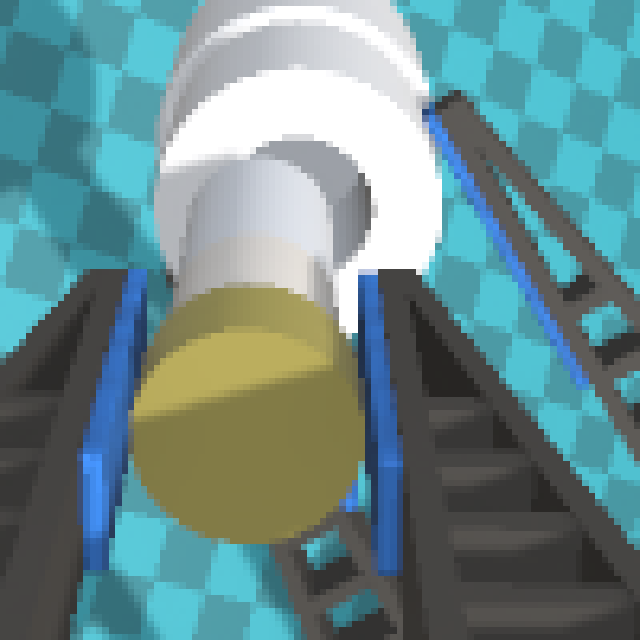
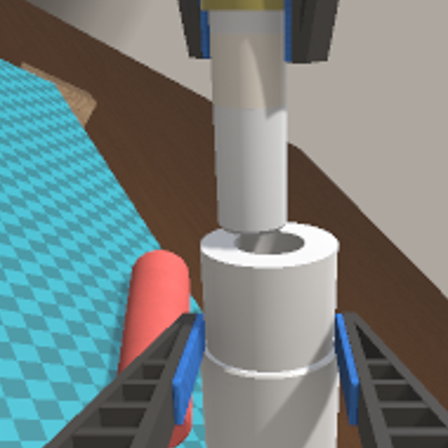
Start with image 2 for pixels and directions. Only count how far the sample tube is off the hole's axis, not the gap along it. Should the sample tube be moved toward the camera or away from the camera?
toward the camera

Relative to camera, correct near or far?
Near

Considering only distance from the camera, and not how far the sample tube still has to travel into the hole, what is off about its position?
It is too far from the camera

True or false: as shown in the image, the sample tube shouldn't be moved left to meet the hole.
True

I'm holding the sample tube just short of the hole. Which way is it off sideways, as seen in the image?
Left.

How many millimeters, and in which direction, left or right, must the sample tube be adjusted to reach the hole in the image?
3.3 mm, right
